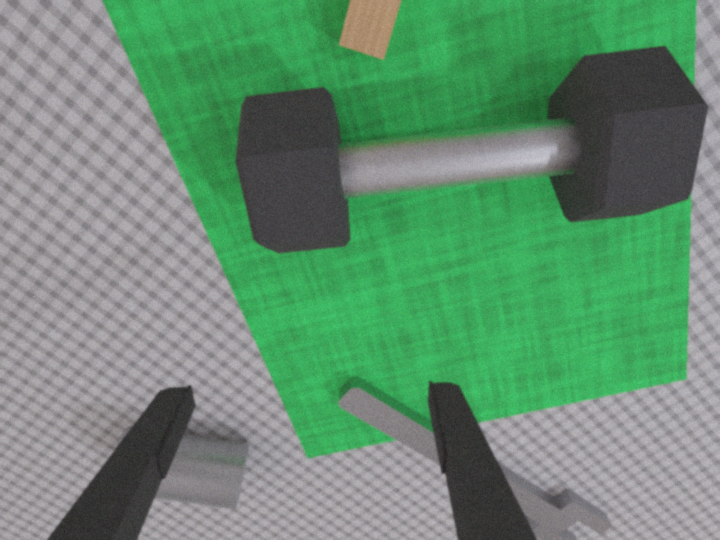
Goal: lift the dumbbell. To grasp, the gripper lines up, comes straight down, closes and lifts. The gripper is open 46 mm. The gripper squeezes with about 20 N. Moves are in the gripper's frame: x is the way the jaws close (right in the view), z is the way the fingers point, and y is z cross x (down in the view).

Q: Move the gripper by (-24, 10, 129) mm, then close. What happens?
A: A finger hits the dumbbell on the way in.
